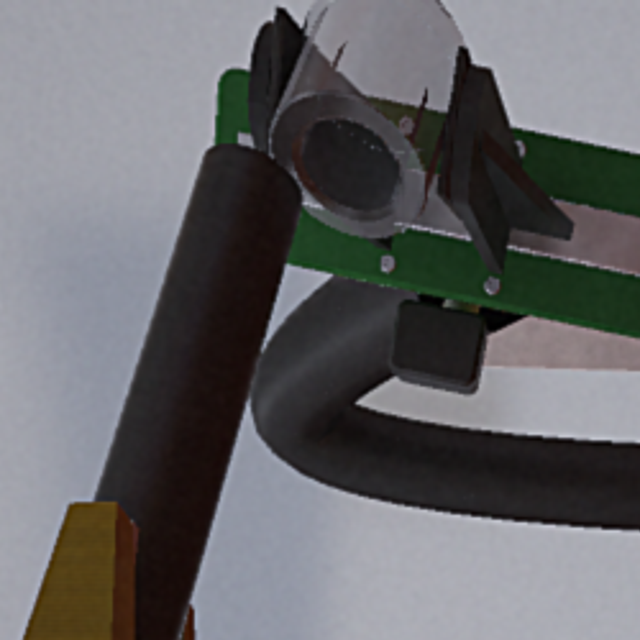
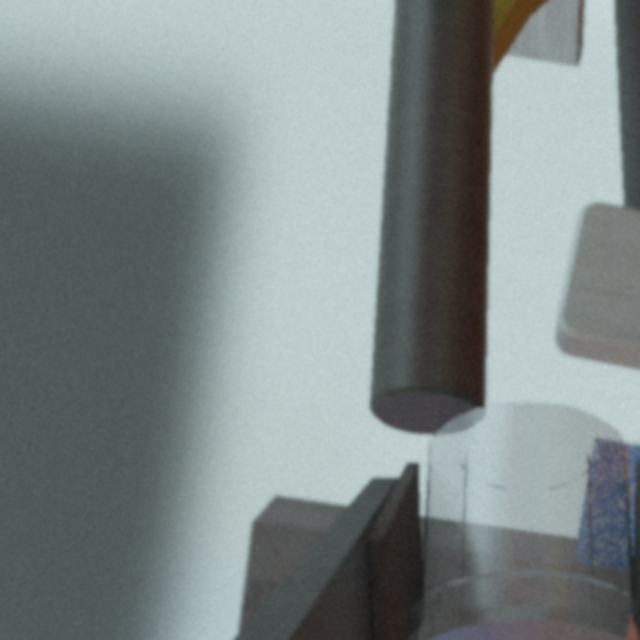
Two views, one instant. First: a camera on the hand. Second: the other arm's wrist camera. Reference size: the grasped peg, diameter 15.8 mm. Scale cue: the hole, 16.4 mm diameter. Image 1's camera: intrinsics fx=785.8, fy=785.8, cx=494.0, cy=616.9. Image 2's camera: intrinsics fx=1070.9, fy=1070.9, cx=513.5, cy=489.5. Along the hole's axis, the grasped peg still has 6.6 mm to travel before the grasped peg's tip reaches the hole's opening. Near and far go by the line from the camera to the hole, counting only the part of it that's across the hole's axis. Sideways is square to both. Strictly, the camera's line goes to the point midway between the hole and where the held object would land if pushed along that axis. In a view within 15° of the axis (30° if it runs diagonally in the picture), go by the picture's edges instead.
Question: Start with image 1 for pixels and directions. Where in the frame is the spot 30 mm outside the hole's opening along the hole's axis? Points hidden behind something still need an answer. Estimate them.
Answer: (297, 315)
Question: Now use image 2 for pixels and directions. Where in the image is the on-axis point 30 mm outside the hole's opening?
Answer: (527, 276)
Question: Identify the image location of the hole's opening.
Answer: (527, 454)
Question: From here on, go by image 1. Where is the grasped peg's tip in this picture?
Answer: (254, 180)
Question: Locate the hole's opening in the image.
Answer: (349, 172)
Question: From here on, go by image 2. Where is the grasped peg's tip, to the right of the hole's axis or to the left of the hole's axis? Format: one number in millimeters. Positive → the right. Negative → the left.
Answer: -13.4
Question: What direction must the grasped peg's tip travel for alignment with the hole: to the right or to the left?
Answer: Right
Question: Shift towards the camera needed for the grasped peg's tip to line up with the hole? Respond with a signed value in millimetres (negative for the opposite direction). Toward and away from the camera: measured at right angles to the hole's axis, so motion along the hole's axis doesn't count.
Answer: 1.4
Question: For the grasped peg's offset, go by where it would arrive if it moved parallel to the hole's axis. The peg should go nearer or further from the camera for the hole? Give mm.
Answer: Nearer, 1.4 mm.
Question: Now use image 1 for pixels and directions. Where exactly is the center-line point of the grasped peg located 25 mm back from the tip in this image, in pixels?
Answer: (212, 319)
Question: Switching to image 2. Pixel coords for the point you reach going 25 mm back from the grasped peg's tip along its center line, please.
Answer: (434, 254)
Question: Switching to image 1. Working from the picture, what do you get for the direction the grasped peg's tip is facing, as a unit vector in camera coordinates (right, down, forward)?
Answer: [0.19, -0.96, 0.21]
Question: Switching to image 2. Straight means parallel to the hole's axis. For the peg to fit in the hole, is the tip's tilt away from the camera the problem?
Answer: Yes
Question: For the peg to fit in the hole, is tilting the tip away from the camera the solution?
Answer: No
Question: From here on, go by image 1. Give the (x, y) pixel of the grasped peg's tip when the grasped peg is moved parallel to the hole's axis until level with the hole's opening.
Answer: (266, 151)
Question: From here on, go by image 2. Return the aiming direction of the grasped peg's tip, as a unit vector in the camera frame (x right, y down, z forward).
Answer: [-0.01, 0.94, -0.33]
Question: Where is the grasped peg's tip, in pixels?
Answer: (427, 415)
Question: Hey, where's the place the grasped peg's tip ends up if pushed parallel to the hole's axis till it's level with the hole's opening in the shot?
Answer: (425, 457)
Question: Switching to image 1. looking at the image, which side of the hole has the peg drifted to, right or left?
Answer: left
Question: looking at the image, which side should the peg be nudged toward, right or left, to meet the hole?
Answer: right
